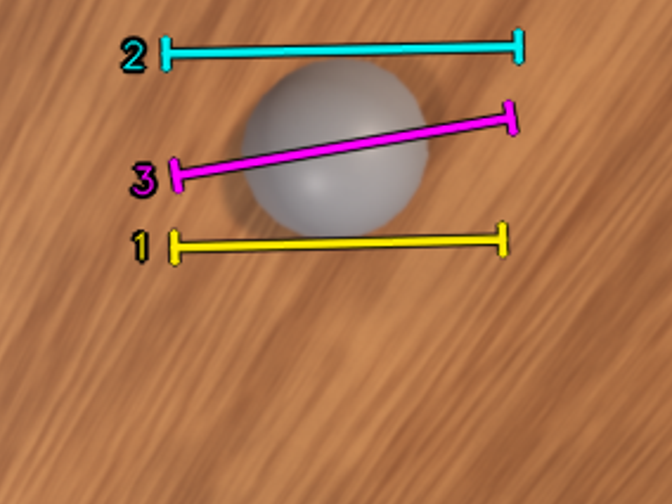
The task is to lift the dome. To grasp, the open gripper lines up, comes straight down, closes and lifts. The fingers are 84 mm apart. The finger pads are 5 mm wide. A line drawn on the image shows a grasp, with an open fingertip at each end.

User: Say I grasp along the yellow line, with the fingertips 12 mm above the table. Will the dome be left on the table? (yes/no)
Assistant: yes
